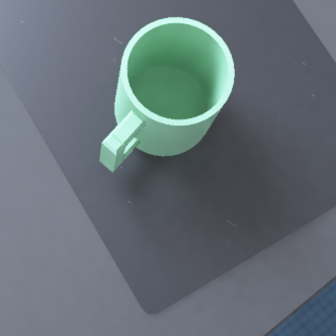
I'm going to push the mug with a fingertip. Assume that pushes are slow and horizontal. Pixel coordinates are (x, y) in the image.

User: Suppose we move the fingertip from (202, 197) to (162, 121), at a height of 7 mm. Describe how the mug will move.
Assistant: It slides along with almost no turn.
